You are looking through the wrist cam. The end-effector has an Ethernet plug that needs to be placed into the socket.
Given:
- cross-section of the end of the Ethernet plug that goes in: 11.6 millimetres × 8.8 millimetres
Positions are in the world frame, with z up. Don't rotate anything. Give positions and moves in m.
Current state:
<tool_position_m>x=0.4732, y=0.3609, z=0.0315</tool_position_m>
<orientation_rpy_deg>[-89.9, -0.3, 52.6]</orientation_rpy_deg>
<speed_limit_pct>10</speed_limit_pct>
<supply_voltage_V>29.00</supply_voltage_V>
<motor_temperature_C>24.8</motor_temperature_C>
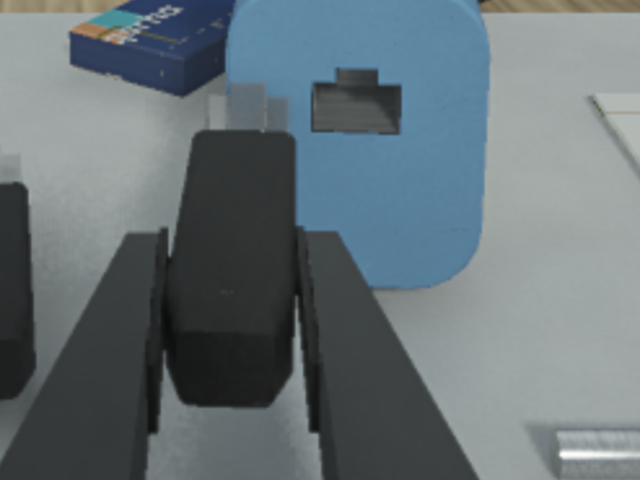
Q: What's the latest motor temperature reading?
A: 24.8 C
